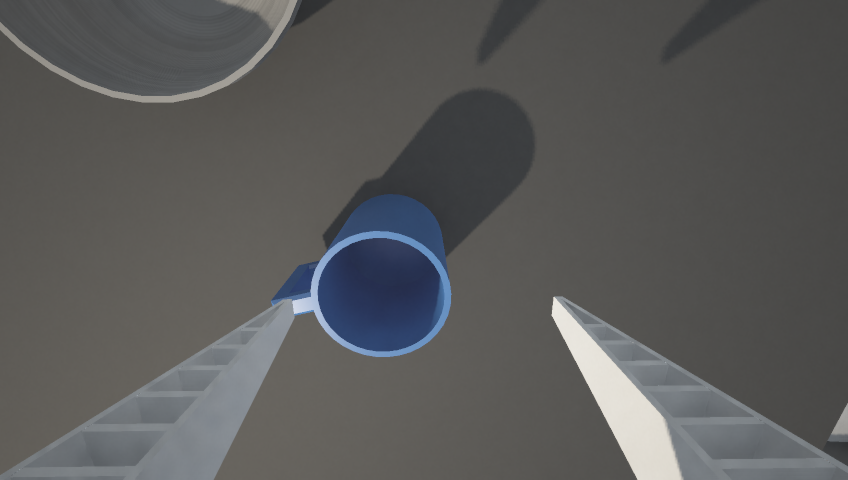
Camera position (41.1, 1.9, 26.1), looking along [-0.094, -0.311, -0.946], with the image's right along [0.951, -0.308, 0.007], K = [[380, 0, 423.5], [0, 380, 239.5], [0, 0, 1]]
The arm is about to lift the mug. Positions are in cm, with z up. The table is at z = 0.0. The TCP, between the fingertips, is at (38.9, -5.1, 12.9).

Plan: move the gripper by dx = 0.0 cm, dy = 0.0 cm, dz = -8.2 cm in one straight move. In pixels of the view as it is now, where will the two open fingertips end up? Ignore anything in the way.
(337, 240) and (507, 238)

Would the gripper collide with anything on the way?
Yes

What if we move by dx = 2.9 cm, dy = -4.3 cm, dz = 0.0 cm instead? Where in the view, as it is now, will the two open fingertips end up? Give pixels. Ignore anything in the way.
(398, 375) and (640, 372)

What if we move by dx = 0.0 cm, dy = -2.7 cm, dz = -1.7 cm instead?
(329, 339) and (552, 337)

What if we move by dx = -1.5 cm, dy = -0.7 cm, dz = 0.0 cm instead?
(265, 333) and (519, 331)

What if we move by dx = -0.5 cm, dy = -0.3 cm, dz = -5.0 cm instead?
(317, 268) and (513, 266)
